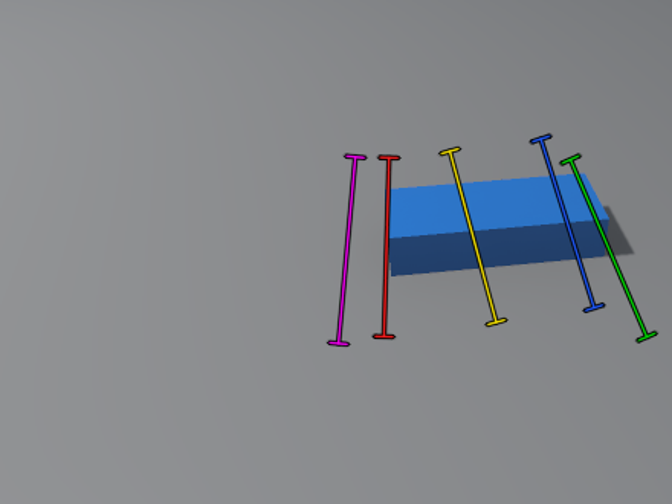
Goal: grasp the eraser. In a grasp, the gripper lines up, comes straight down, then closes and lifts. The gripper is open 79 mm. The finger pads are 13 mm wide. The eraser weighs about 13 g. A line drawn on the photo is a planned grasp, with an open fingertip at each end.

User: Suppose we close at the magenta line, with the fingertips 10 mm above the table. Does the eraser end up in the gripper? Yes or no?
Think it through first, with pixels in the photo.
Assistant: Open fingertips: [355, 156] and [338, 343]
Way in: clear.
Between the pads: nothing. They close 3 mm to the side of it.
Answer: No
